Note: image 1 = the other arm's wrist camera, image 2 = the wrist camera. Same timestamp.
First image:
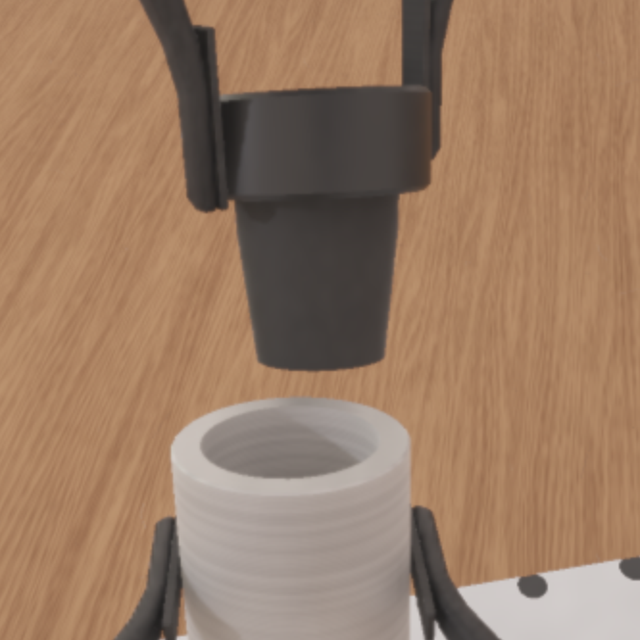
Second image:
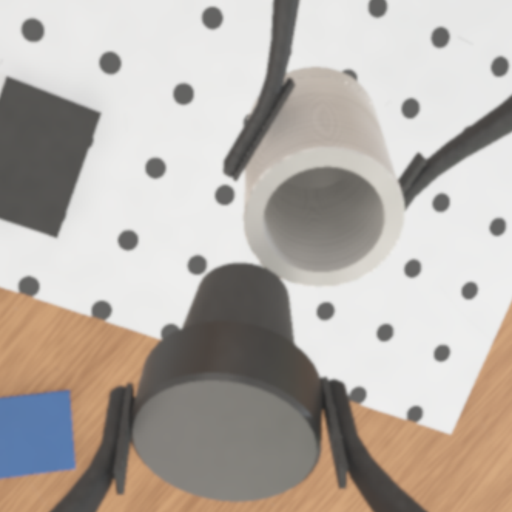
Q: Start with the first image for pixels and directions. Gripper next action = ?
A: Tilt the gripped stopper's rear end 7 degrees toward the camera, pivoting on its tip. Move the gripped stopper 6 mm left and 26 mm toward the camera. Then guide it straight in.
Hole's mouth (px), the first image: (289, 439)
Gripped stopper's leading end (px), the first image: (320, 356)
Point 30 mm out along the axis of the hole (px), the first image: (280, 248)
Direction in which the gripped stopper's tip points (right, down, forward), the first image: [0.05, 0.97, 0.24]
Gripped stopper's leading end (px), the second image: (242, 299)
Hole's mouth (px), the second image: (323, 221)
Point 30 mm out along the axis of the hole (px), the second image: (333, 296)
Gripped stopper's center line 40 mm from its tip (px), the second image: (225, 427)
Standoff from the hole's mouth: 4 mm
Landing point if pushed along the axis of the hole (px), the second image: (243, 288)
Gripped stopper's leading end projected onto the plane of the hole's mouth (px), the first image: (321, 380)
